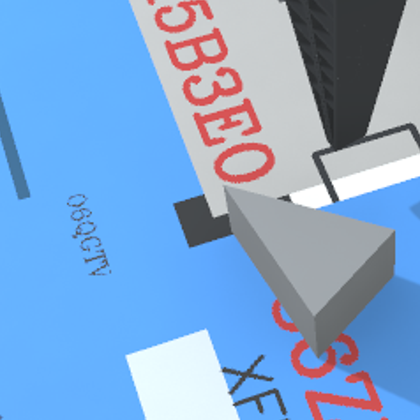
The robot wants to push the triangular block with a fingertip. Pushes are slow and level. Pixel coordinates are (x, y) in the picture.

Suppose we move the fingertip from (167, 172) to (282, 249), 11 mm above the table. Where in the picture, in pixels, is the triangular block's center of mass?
(312, 265)

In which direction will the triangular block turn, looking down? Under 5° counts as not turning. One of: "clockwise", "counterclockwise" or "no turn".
no turn
